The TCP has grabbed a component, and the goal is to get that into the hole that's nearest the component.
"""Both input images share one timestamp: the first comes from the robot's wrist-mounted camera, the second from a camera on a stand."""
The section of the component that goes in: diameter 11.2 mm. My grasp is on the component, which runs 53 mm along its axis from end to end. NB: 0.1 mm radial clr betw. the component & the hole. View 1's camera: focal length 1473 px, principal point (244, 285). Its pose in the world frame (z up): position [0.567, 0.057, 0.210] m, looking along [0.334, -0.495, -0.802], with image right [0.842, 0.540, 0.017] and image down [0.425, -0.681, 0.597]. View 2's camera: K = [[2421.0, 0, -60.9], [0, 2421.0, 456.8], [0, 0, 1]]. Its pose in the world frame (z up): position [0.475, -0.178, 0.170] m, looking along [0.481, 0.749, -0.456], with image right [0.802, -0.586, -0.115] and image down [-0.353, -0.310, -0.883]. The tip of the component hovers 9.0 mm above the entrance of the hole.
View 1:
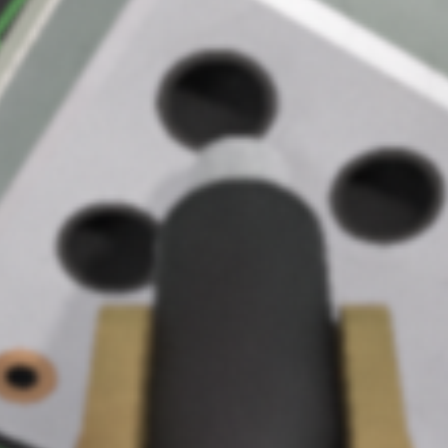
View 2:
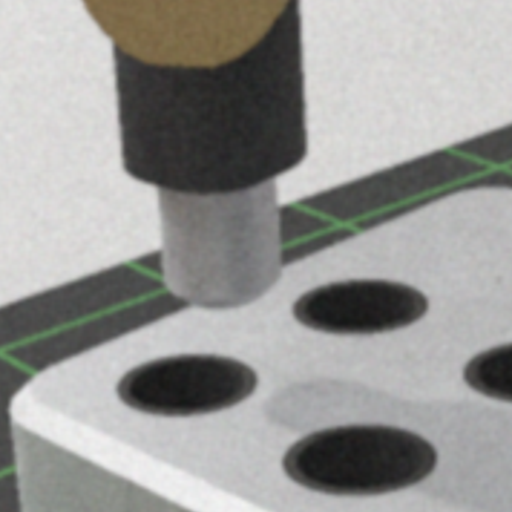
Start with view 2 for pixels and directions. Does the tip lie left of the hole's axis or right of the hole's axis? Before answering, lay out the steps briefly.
Tip at (223, 292), hole at (186, 384)
Gap along the axis ≈ 9.0 mm
Pushed straight in, it lands at (229, 376)
Its miss has a component of 43.3 px right
Scale that way ≈ 10.3 px/mm
Offset = 43.3 / 10.3 = 4.2 mm
Final answer: right
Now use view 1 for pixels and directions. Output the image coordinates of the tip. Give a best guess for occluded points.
(239, 174)
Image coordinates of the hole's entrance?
(217, 103)
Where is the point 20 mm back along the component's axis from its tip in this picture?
(241, 283)
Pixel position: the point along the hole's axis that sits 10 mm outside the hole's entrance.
(217, 150)
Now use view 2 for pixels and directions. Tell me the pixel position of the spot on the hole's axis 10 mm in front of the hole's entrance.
(179, 290)
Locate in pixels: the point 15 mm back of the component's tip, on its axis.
(213, 145)
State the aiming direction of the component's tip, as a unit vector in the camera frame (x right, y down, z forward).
[0.12, 0.88, 0.46]
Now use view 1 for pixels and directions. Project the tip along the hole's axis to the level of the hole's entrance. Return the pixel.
(238, 131)
